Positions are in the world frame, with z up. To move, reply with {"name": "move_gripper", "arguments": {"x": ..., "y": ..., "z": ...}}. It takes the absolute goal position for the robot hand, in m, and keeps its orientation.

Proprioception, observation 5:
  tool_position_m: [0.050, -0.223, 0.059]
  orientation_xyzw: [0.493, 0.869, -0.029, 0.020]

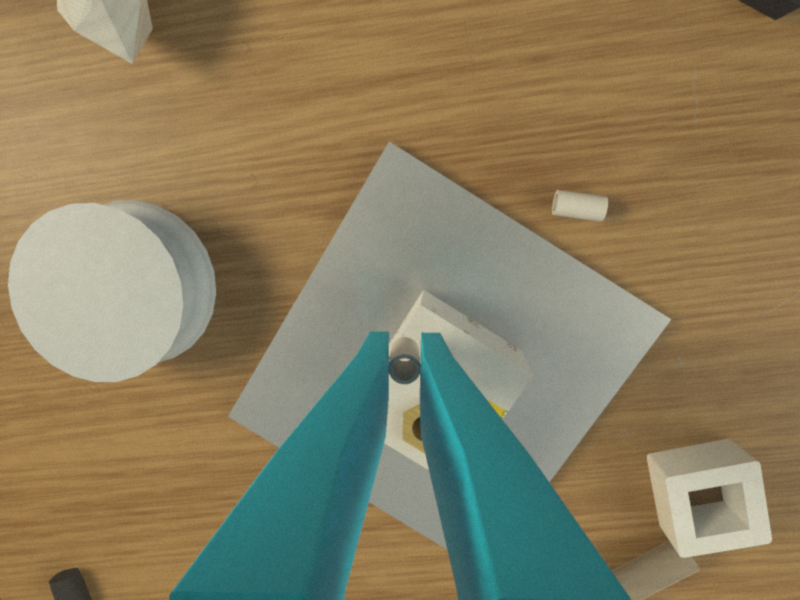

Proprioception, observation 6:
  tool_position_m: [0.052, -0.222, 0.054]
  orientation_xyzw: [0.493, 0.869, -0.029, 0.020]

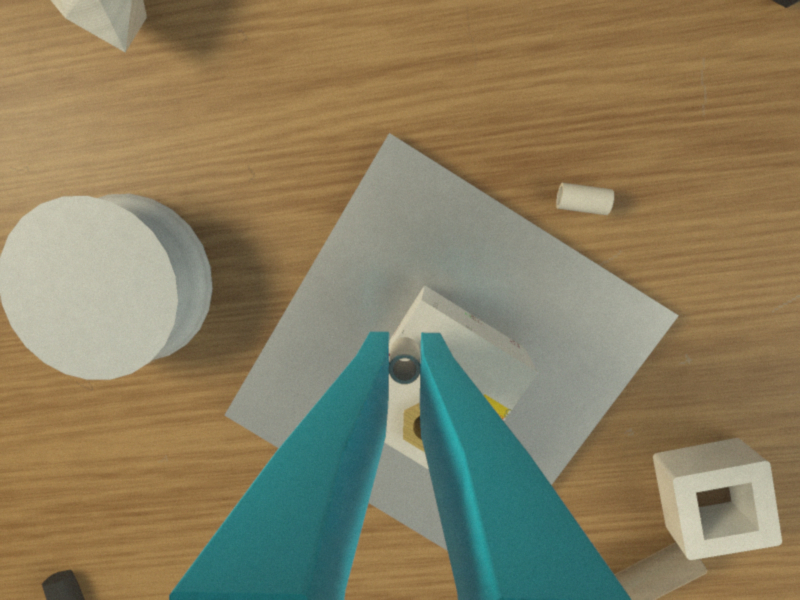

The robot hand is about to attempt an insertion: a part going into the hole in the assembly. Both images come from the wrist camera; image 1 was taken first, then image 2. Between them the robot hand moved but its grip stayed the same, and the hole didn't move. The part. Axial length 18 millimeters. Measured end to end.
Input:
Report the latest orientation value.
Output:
[0.493, 0.869, -0.029, 0.020]
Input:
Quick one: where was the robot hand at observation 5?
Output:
[0.050, -0.223, 0.059]
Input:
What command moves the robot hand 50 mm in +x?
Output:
{"name": "move_gripper", "arguments": {"x": 0.102, "y": -0.222, "z": 0.054}}
